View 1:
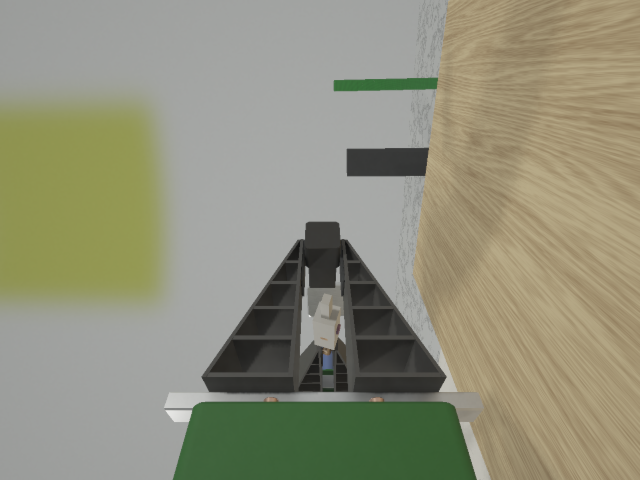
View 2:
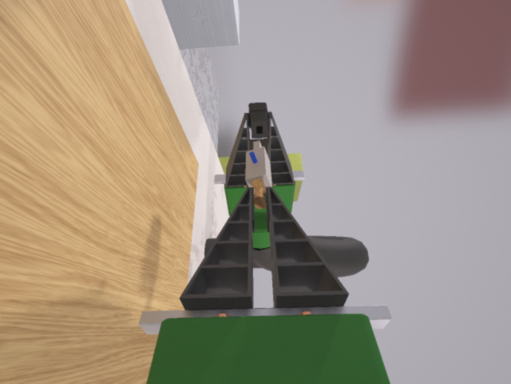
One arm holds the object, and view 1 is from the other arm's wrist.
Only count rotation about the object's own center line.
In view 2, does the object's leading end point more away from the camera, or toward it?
away

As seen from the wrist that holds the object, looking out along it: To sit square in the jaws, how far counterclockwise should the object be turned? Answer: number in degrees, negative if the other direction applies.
-18

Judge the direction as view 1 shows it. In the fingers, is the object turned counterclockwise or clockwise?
clockwise

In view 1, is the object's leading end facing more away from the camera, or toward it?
toward
